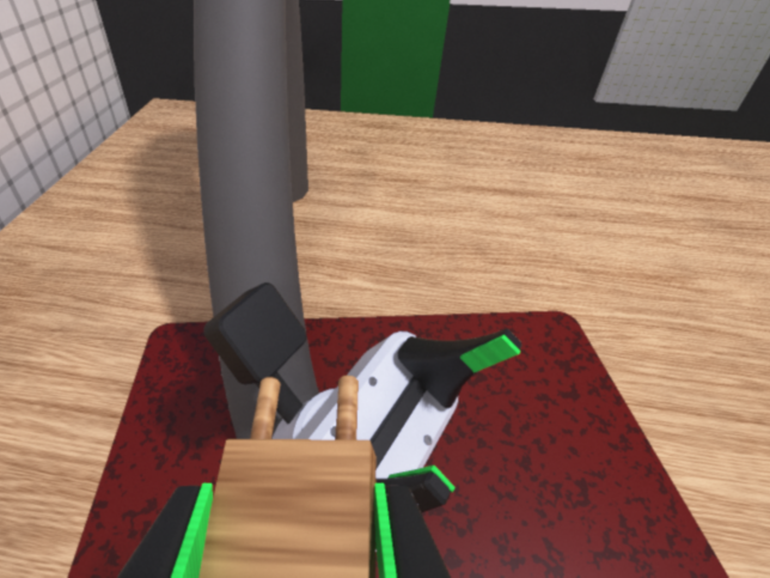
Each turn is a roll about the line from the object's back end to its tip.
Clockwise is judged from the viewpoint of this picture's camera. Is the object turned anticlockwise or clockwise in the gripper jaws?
Anticlockwise

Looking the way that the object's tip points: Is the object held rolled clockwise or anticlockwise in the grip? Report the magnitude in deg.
11° anticlockwise

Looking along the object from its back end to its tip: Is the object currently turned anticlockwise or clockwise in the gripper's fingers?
Anticlockwise
